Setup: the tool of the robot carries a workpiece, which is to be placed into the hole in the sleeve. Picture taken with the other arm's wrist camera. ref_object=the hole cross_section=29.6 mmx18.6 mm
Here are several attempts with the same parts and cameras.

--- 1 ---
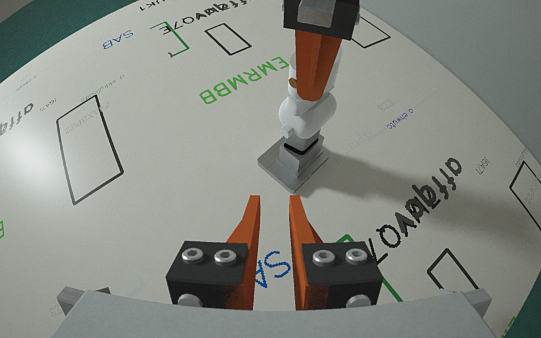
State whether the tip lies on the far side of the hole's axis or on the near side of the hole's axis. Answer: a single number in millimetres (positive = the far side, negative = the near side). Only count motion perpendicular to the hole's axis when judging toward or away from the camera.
0

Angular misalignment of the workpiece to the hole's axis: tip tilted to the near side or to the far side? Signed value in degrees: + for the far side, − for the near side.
0

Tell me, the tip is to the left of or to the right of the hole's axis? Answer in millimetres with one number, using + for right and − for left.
0

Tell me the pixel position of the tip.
(303, 138)

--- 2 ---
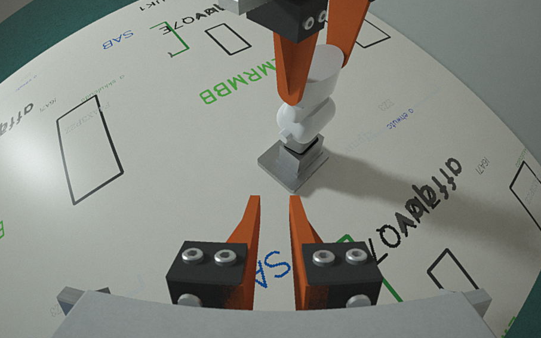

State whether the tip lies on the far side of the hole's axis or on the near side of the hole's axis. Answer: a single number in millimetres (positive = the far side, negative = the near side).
-2

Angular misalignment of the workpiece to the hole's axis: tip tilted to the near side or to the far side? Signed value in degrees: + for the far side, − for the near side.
3

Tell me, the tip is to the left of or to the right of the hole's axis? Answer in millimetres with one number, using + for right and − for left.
-2

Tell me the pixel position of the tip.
(300, 139)

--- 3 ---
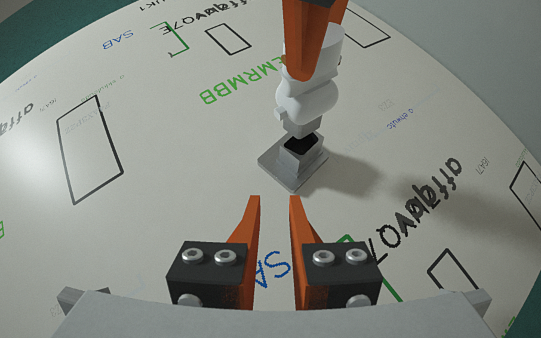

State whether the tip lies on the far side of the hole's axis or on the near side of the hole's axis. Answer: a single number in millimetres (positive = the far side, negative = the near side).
1

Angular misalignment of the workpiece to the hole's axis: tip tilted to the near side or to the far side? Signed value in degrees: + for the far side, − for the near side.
1

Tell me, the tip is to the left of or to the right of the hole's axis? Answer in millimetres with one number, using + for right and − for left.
-2

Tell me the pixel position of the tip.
(303, 126)

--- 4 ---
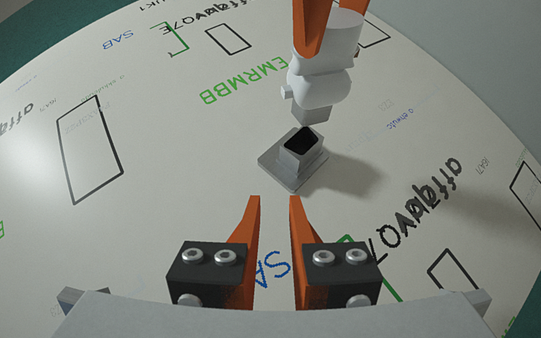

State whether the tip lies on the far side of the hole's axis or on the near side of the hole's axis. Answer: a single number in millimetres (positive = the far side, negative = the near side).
5

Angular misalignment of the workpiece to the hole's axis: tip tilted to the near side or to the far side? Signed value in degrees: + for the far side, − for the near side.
-1

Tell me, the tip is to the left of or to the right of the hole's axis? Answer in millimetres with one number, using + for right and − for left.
3

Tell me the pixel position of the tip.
(311, 115)

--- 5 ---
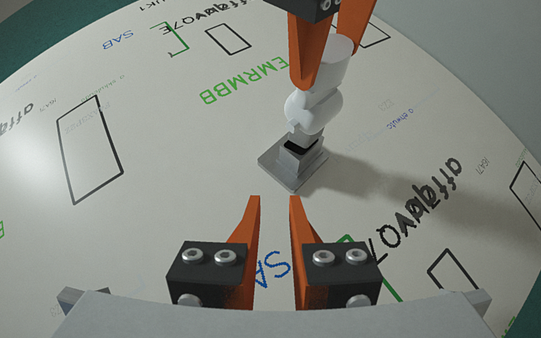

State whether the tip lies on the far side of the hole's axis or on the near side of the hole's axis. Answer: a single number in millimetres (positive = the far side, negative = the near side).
-1

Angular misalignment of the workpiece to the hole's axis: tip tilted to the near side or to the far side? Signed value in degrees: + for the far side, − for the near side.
-2

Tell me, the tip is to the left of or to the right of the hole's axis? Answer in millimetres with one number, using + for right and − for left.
2

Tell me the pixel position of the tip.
(306, 135)

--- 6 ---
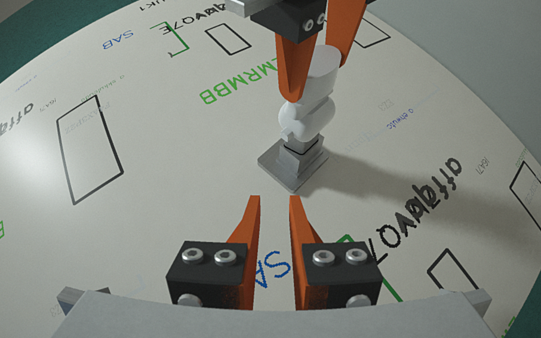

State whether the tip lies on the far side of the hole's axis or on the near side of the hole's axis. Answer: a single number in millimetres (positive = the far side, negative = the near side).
0

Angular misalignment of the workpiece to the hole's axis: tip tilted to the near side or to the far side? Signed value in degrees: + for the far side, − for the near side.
0

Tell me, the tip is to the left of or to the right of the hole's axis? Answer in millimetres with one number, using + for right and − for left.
0

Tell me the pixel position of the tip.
(302, 141)

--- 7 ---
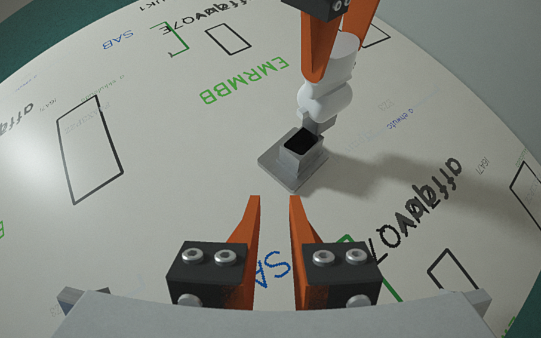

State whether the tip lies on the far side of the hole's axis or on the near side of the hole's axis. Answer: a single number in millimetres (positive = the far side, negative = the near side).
20

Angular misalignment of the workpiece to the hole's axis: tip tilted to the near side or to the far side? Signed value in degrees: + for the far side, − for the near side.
2

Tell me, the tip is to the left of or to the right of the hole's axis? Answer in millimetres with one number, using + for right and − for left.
11

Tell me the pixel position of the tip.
(319, 123)

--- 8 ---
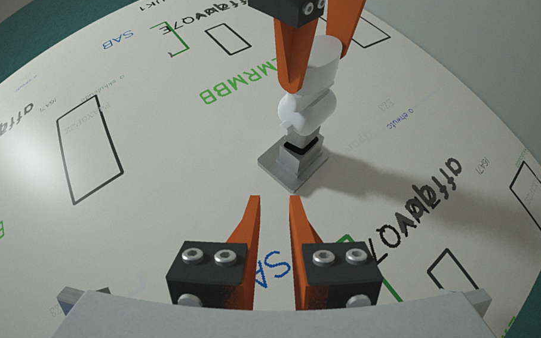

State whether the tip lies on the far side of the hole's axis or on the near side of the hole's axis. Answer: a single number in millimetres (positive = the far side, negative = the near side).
0

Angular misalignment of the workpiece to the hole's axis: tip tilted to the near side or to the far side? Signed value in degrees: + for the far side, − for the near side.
0

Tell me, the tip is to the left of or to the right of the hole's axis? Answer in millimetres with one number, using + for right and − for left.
-1

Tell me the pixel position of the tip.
(302, 135)
